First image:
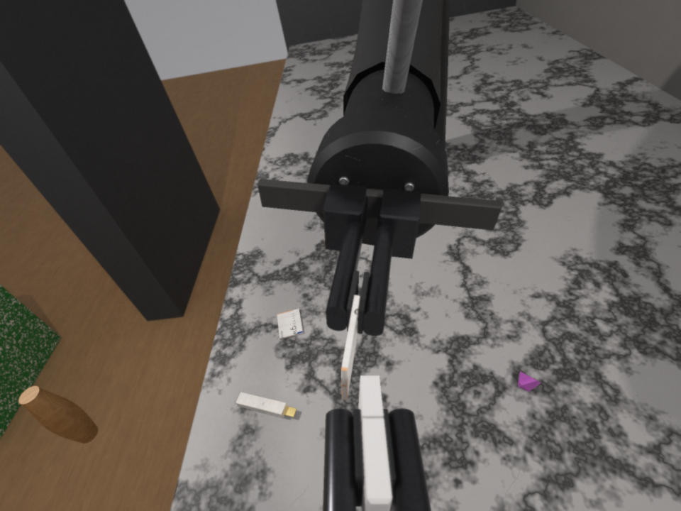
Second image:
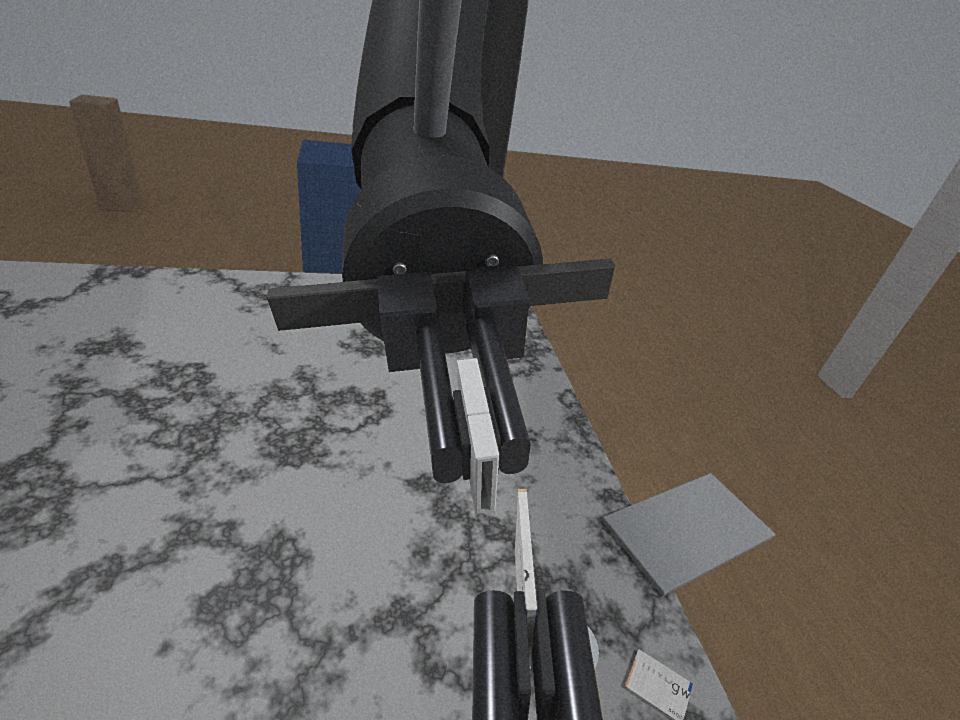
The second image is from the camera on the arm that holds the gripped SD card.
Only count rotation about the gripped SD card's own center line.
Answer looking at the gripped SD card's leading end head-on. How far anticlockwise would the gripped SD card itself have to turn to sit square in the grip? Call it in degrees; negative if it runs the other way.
0.0

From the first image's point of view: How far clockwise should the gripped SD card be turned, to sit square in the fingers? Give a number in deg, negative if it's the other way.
0.0

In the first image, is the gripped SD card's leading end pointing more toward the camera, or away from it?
toward
